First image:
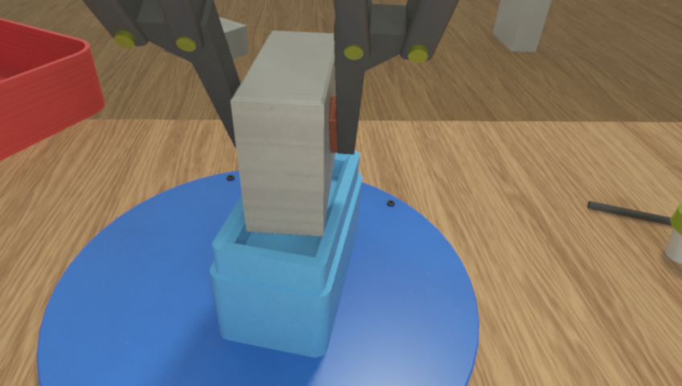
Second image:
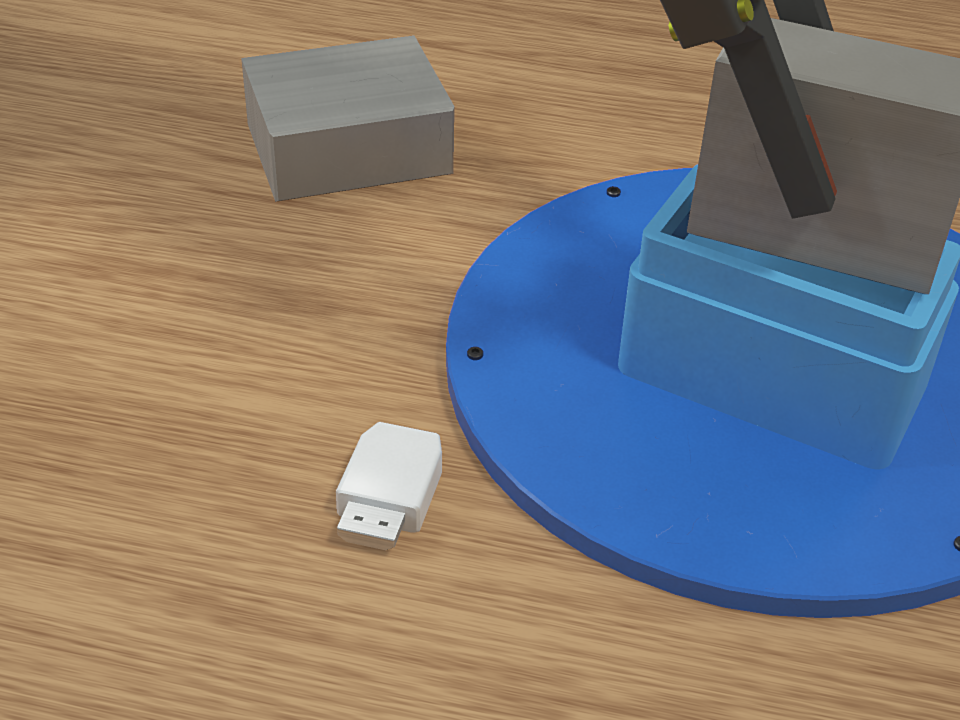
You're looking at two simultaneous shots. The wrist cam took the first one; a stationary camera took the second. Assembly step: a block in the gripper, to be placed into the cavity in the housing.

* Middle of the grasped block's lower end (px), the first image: [297, 184]
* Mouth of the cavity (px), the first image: [296, 192]
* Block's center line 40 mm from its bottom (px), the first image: [294, 83]
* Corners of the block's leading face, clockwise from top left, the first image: [279, 144], [334, 147], [320, 236], [249, 231]
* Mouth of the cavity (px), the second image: [802, 240]
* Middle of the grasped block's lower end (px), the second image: [815, 237]
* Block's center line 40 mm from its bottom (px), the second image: [850, 92]
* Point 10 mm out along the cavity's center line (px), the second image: [810, 207]
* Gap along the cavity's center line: 2 mm
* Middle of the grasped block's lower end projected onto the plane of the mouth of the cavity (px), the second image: [813, 243]
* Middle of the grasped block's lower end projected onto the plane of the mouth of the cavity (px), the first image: [297, 188]
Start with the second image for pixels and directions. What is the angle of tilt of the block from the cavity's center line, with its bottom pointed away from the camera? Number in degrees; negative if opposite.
-1
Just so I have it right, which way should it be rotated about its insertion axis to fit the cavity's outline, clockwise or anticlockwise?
Clockwise
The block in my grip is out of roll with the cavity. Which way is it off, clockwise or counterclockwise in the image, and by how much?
Counterclockwise, by 7°.
